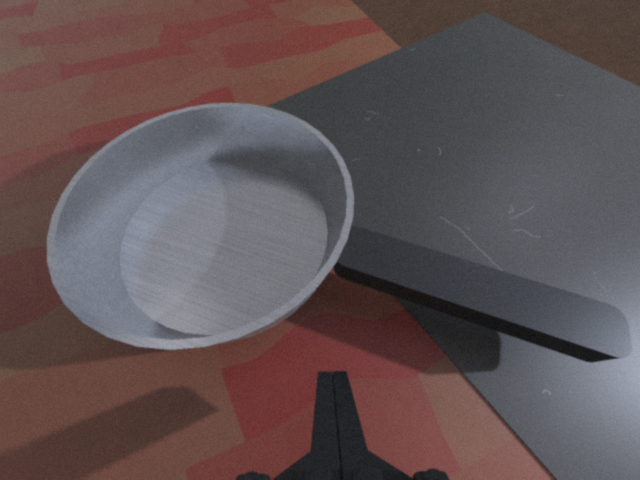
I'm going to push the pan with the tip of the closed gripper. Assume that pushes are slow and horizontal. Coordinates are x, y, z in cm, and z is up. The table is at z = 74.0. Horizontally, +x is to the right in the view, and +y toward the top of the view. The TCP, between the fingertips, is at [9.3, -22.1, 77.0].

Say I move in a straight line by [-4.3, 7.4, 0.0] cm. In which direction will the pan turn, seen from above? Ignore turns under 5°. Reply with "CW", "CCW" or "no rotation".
no rotation

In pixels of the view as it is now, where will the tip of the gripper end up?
[242, 220]

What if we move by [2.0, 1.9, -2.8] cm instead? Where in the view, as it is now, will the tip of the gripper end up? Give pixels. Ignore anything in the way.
[370, 347]
